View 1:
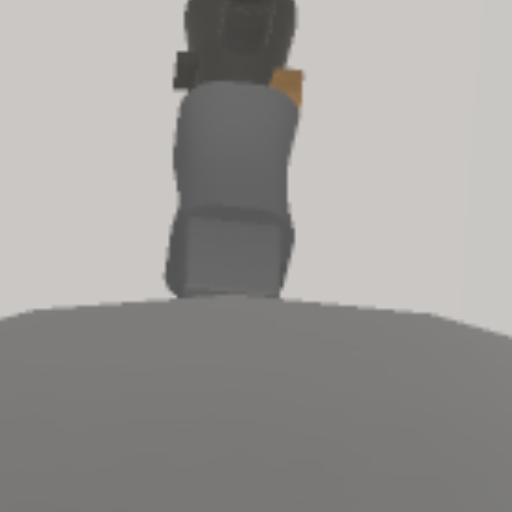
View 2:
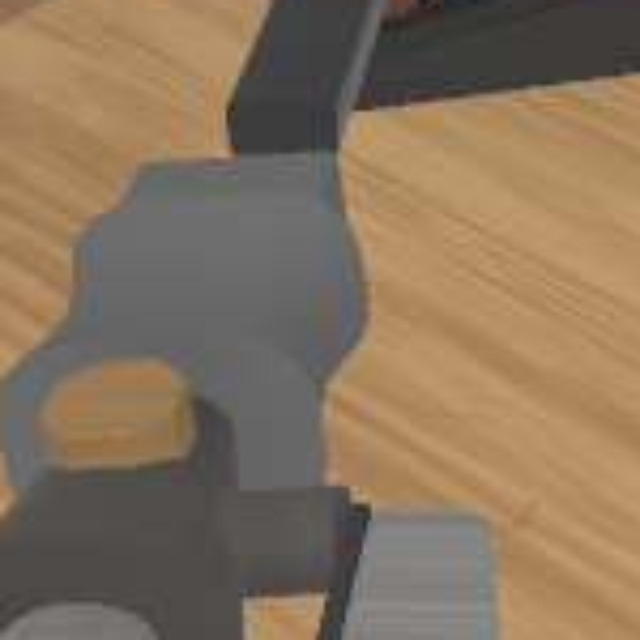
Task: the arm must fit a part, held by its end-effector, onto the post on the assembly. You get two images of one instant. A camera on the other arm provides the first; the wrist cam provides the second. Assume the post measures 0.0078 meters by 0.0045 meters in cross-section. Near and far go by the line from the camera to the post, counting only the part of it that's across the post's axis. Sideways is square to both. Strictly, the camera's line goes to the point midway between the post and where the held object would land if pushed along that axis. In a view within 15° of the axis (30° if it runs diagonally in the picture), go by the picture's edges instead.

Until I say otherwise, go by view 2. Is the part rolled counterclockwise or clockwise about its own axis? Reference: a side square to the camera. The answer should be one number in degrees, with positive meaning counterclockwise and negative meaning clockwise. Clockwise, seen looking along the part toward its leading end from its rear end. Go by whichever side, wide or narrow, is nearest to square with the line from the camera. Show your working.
Across its leading end, its midline runs from (149, 226) to (347, 214)
Square to the camera, that would run from (153, 186) to (342, 253)
So it's rolled about 27° counterclockwise
=> +27
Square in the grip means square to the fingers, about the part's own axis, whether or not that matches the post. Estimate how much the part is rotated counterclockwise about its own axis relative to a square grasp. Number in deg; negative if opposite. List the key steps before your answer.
Across its leading end, its midline runs from (149, 226) to (347, 214)
Square in the fingers, that would run from (148, 218) to (348, 221)
So it's rolled about 5° counterclockwise
=> +5
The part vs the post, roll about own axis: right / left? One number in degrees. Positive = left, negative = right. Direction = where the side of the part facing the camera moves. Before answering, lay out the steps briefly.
Across its leading end, its midline runs from (149, 226) to (347, 214)
Matched to the post, that would run from (148, 218) to (348, 221)
So it's rolled about 5° left
=> +5
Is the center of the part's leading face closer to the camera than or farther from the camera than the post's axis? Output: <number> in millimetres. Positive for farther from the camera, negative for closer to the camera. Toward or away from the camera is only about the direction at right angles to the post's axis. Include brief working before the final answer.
View 2: leading end at (248, 220), post at (282, 130)
View 1: leading end at (224, 326), post at (226, 422)
Let g be the gap along the axis, d the offset away from view 2's camera, and s the offset to the right in view 2
s ≈ 0.0 mm
In view 2 it looks 6.3 mm out along the axis: 0.53 g + 0.85 d = 6.3
In view 1 it looks 10.0 mm out along the axis: 0.86 g - 0.17 d + 0.48 s = 10.0
Solving: g = 11.7 mm, d = 0.1 mm
=> +0.1
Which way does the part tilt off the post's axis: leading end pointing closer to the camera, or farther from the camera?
Farther
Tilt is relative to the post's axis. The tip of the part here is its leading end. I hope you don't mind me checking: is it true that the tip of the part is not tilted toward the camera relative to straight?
Yes
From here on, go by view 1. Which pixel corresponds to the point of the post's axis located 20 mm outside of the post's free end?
(225, 259)
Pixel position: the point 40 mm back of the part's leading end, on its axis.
(240, 26)
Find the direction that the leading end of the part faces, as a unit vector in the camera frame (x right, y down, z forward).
[-0.05, 0.93, -0.36]
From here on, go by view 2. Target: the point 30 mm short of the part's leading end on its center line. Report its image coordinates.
(135, 505)
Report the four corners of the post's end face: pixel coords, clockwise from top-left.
(224, 101), (335, 103), (338, 158), (229, 156)
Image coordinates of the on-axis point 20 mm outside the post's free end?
(221, 292)
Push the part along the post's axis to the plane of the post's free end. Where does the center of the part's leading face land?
(281, 131)
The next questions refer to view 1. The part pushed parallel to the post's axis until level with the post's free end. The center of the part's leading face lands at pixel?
(225, 422)
